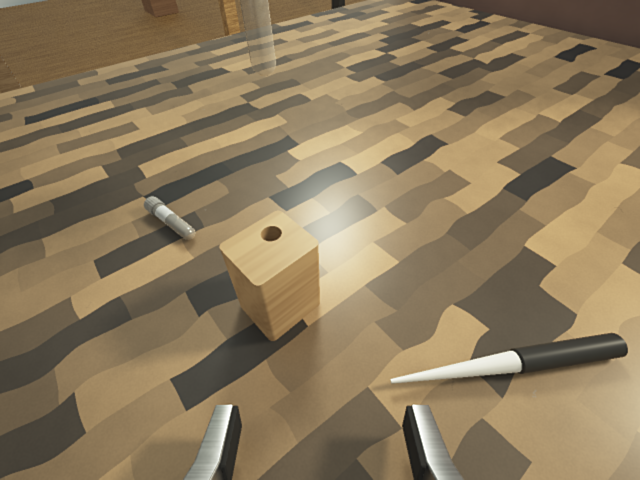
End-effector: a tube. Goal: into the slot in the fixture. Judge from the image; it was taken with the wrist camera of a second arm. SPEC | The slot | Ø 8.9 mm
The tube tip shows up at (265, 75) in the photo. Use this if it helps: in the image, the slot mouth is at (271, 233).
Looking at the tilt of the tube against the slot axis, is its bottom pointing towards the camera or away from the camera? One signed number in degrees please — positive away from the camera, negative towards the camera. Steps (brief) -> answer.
Bottom at (265, 75)
10 mm back along its center line: (260, 40)
If it were straight, that would be at (260, 41)
The difference has a component of 1.0 px away from the camera
At about 1.11 px/mm, that's 1.0 / 1.11 = 0.9 mm
Its top leans asin(0.9 / 10) = 5° that way, so its bottom points towards the camera
Answer: -5
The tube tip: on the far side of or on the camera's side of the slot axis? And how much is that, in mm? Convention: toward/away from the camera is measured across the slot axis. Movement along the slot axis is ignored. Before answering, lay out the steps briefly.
Bottom at (265, 75), slot at (271, 233)
Gap along the axis ≈ 57.0 mm
Pushed straight in, it lands at (282, 204)
Its miss has a component of 26.9 px away from the camera
Scale that way ≈ 1.6 px/mm
Offset = 26.9 / 1.6 = 16.8 mm
Answer: Far side, 16.8 mm
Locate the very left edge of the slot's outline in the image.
(260, 235)
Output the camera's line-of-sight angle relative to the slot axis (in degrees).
44°
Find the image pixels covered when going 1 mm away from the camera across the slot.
1.7
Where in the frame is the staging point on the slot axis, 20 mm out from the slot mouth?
(264, 196)
